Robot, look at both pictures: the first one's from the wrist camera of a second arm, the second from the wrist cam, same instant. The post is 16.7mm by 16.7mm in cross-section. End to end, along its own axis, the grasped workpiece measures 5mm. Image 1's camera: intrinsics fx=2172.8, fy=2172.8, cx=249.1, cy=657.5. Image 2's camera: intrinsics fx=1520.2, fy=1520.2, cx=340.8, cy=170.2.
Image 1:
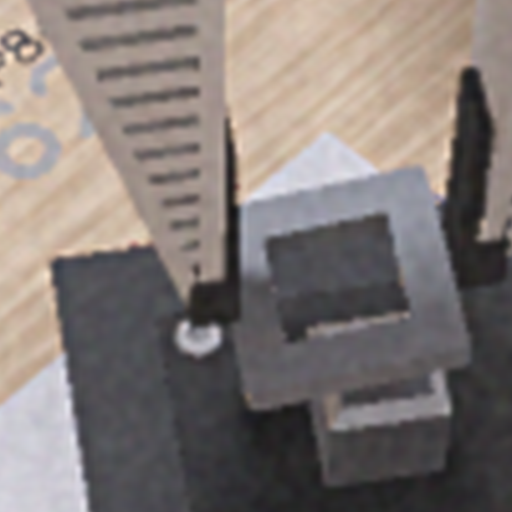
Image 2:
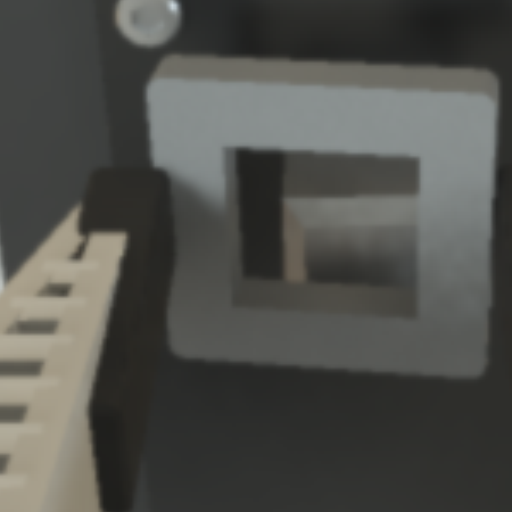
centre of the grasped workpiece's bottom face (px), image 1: [339, 296]
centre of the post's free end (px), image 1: [380, 362]
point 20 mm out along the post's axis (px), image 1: [387, 276]
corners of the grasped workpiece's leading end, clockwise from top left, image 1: [213, 230], [426, 183], [472, 365], [249, 413]
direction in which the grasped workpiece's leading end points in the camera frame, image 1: [0.13, 0.40, 0.91]
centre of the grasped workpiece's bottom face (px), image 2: [329, 206]
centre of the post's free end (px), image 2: [370, 280]
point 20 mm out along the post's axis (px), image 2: [372, 414]
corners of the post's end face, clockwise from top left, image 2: [303, 226], [436, 225], [434, 332], [306, 333]
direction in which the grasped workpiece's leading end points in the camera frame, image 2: [0.13, -0.51, 0.85]
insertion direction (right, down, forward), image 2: [0.01, -0.52, 0.86]
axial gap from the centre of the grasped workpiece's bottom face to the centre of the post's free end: 2 mm
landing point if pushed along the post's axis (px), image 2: [329, 194]
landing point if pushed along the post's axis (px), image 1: [339, 305]
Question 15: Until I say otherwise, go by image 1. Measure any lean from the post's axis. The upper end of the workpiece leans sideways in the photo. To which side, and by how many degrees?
Left, 7°
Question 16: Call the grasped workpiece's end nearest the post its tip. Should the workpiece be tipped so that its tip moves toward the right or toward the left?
Its tip should move toward the left.
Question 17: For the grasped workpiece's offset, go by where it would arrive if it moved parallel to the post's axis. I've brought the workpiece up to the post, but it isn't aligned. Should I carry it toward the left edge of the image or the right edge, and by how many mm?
The right edge, 6 mm
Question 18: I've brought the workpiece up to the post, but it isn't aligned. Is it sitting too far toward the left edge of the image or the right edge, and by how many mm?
The left edge, 6 mm
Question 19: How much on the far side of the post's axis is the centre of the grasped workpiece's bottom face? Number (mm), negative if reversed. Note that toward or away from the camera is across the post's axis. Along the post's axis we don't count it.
9
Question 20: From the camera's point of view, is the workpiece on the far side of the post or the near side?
The far side
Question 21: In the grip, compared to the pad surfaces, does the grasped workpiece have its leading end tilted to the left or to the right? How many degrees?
Can't tell exactly from this view: somewhere between 12 deg left and 22 deg right. A closer look or another angle would help.
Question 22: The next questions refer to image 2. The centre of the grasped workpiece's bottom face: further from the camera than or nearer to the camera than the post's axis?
nearer
